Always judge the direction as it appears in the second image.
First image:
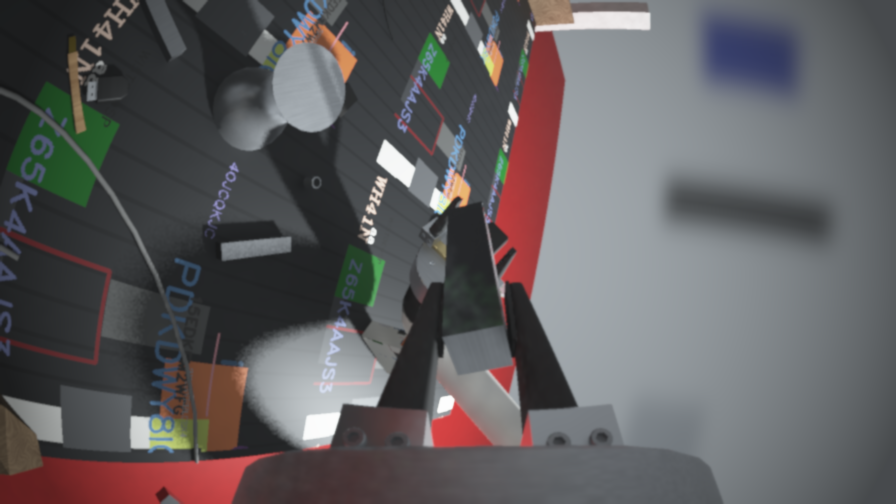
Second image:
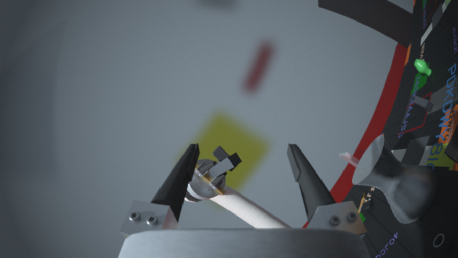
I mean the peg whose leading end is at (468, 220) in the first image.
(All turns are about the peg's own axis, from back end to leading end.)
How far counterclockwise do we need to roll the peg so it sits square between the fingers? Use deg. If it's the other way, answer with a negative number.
13
